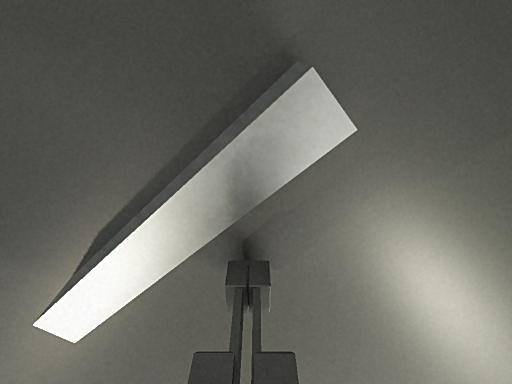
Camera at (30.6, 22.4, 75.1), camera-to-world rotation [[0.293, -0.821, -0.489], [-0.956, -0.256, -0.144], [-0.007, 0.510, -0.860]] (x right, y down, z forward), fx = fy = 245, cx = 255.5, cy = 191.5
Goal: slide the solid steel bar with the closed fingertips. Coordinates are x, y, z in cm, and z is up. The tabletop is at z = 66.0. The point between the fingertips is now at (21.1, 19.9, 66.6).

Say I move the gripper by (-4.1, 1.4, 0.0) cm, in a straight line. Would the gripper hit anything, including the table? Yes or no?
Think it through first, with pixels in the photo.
Path of the gripper's tip: (249, 274) to (206, 315)
Height above the table: 0.6 cm to 0.6 cm
Nothing is in the way.
Answer: No
